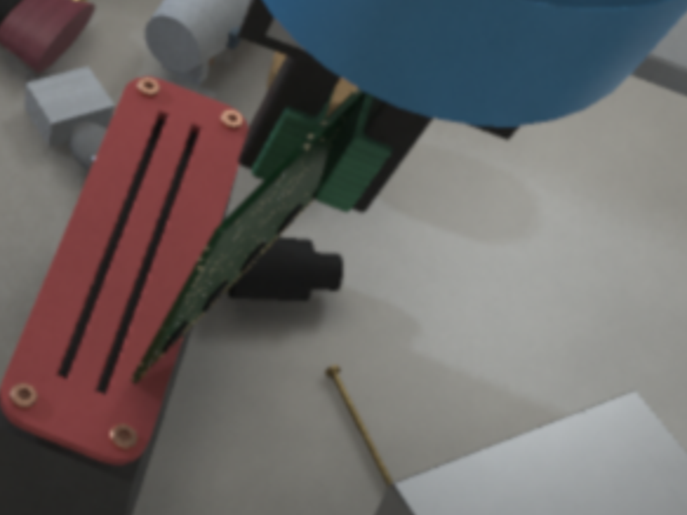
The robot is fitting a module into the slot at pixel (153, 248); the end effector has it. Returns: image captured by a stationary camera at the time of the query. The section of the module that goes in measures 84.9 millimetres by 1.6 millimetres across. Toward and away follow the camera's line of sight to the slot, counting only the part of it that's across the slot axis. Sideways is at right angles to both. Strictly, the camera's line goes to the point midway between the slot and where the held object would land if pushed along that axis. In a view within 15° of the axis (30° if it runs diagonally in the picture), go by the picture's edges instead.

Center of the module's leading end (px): (247, 264)
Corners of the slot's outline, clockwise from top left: (191, 127), (200, 130), (107, 390), (97, 385)
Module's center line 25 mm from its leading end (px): (281, 210)
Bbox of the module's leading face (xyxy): [135, 161, 347, 379]
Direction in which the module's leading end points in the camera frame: [-0.14, 0.49, 0.86]
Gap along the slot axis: 5 mm
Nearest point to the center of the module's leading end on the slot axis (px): (159, 235)
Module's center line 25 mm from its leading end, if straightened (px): (284, 198)
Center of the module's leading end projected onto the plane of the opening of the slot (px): (240, 277)

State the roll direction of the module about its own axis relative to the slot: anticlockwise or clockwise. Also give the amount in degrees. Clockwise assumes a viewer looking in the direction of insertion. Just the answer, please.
22° clockwise

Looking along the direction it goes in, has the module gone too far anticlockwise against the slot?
No

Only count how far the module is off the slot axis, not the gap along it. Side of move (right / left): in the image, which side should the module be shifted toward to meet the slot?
Left

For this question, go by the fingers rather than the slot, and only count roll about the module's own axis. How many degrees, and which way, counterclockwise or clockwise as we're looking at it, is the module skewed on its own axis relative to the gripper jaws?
22 degrees clockwise

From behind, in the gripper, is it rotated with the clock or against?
with

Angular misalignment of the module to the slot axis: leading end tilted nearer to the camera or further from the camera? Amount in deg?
8° further

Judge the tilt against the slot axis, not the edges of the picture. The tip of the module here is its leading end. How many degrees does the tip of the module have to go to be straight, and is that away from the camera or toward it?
8°, toward the camera
